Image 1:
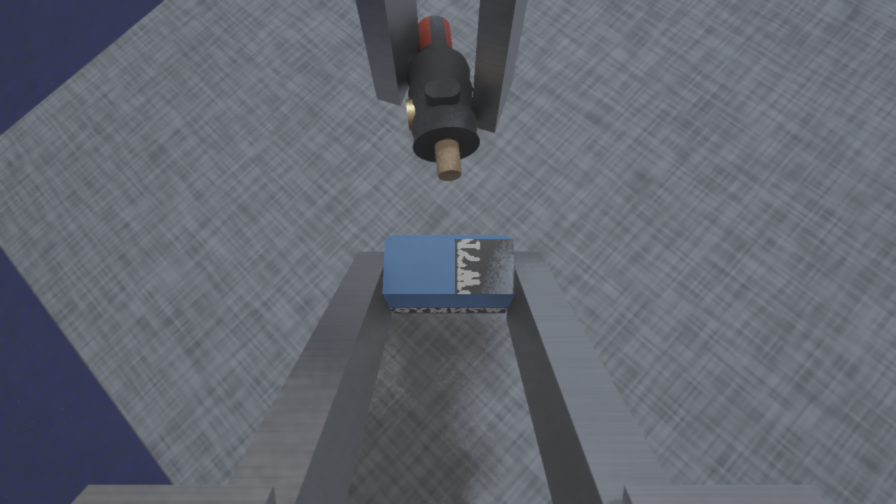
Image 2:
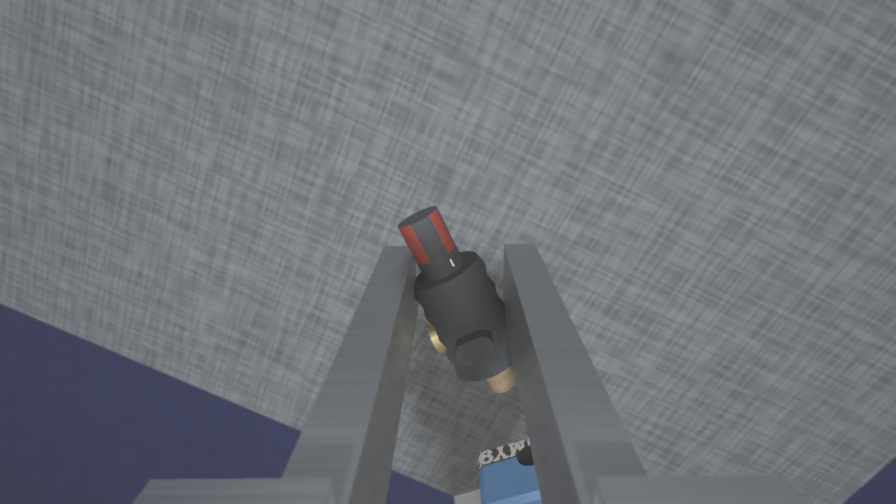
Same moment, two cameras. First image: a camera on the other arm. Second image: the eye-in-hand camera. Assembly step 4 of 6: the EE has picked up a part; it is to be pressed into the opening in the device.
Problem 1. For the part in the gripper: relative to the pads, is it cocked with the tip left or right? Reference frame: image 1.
Right
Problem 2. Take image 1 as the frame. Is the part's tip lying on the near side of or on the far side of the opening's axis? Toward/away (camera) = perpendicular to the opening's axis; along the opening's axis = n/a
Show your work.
Image 1: tip at [449, 175], opening at [451, 251]
Image 2: tip at [503, 384], opening at [530, 455]
Let g be the gap along the axis, d the offset away from image 1's camera, and s the offset to the right in image 1
s ≈ -0.4 mm
In image 1 it looks 23.1 mm out along the axis: 0.95 g - 0.32 d = 23.1
In image 2 it looks 20.1 mm out along the axis: 0.75 g + 0.66 d - 0.08 s = 20.1
Solving: g = 25.0 mm, d = 2.0 mm
So: Far side
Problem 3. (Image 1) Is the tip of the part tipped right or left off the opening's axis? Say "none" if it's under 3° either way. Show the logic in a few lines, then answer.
Tip at [449, 175]
50 mm back along its center line: [434, 42]
If it were straight, that would be at [449, 41]
The difference has a component of 15.0 px left
At about 2.98 px/mm, that's 15.0 / 2.98 = 5.0 mm
Its tail end leans asin(5.0 / 50) = 6° that way, so its tip points right
So: Right
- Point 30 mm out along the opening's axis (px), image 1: [451, 157]
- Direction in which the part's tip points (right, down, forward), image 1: [0.10, 0.95, -0.31]
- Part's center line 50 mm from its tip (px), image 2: [426, 235]
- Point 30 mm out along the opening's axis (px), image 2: [500, 374]
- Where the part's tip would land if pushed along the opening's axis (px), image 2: [528, 450]
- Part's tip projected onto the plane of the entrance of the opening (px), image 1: [449, 254]
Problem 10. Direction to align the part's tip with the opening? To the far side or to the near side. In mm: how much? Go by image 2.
Near side, 2.1 mm
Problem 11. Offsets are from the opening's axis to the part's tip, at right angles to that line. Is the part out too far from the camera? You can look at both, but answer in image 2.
Yes
